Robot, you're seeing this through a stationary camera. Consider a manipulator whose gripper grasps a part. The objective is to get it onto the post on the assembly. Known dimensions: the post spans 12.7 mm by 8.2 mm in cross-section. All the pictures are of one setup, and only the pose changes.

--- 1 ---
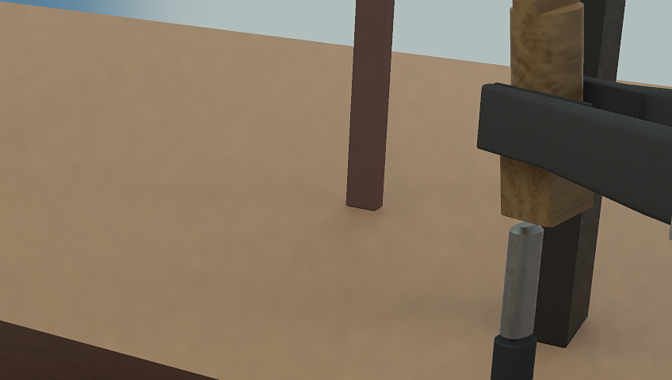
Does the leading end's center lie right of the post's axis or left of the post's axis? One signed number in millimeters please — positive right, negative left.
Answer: 5.9

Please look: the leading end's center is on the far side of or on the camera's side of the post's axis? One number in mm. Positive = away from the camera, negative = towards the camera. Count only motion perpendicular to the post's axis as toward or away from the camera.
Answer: -5.8

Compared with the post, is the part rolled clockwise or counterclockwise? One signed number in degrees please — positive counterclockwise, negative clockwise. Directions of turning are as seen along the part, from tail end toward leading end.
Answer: 6

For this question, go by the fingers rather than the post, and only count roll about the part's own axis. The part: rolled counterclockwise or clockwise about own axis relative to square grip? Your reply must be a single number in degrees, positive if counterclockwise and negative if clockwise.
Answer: 0

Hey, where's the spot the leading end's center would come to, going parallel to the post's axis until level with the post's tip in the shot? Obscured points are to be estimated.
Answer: (545, 231)

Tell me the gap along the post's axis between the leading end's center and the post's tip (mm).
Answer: 7.3 mm

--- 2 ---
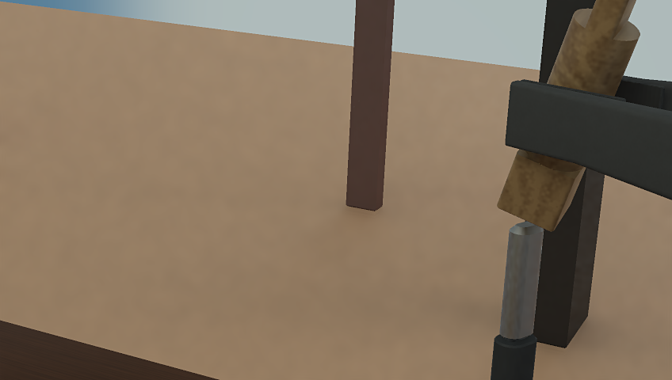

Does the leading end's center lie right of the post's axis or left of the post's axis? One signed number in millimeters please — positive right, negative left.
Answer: 1.6

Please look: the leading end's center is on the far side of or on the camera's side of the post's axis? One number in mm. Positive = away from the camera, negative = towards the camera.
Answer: 2.2

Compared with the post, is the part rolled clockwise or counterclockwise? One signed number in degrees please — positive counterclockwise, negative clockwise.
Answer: 28

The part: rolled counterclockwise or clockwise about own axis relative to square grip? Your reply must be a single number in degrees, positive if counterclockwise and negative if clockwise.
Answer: 17

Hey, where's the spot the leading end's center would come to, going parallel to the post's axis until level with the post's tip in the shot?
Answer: (532, 222)

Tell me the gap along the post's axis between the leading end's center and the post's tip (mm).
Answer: 5.9 mm

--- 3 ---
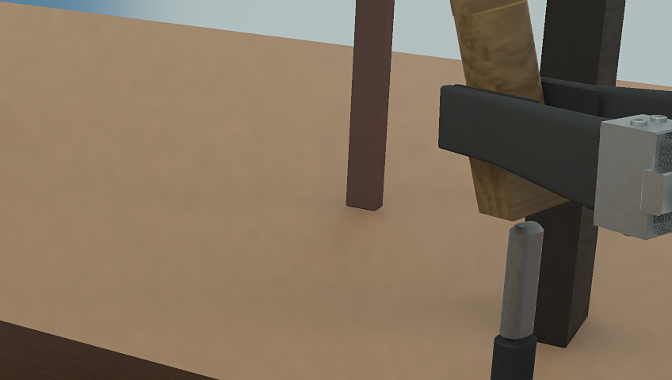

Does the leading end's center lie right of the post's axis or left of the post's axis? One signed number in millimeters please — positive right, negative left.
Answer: -1.3

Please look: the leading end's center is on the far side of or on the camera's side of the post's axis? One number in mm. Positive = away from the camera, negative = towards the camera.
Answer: -0.8

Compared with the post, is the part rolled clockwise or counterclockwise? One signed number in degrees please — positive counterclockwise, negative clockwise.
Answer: -11

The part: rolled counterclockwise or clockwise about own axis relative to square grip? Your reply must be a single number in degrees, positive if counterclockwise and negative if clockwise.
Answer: -12

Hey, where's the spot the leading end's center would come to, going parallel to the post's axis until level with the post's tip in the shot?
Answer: (523, 224)

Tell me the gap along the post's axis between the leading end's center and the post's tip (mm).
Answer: 6.3 mm
